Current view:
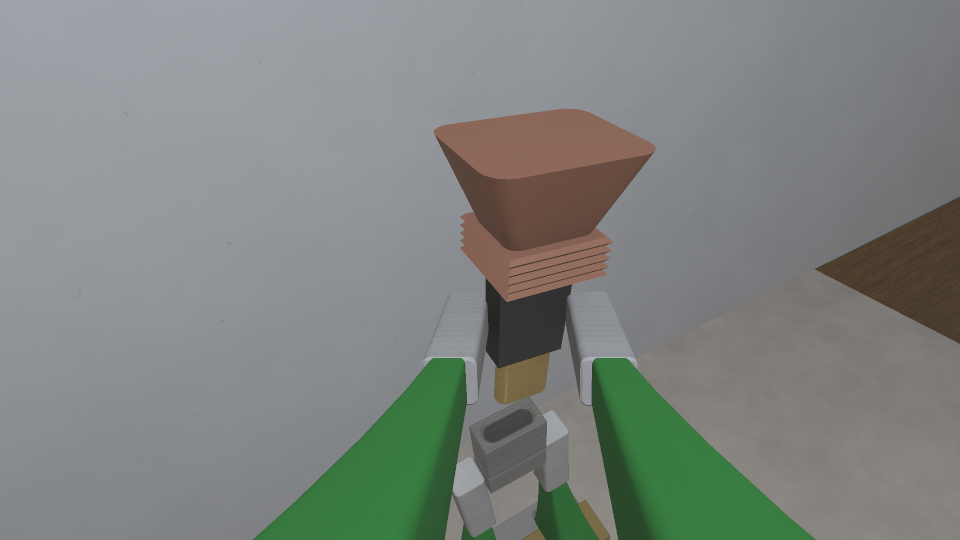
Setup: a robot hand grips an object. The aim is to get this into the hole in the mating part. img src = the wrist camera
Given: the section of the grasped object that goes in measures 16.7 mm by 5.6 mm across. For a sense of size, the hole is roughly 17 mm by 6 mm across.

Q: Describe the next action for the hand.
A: Swing the object's tail end 5 degrees left and 12 degrees towards the camera, pivoting on its leading end. Twist it 2 degrees counterclockwise, as seen from its tail end. Shift the object 4.1 mm left and 1.4 mm towards the camera. Then push it straight in.

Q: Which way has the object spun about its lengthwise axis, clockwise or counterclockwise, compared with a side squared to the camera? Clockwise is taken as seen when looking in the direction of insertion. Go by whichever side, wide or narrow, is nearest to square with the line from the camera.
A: counterclockwise

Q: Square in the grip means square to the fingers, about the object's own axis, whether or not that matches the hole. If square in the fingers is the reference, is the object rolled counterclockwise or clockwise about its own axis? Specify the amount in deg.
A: counterclockwise, 29 degrees

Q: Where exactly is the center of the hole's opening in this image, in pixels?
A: (507, 423)

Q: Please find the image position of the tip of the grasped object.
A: (519, 392)

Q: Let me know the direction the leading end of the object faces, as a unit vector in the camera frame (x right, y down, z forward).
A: [-0.01, 0.83, 0.55]

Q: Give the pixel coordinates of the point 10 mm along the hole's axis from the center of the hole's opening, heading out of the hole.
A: (506, 406)

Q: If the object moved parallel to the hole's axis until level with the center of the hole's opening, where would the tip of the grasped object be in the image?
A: (520, 419)

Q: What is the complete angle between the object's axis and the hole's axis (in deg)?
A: 13 degrees
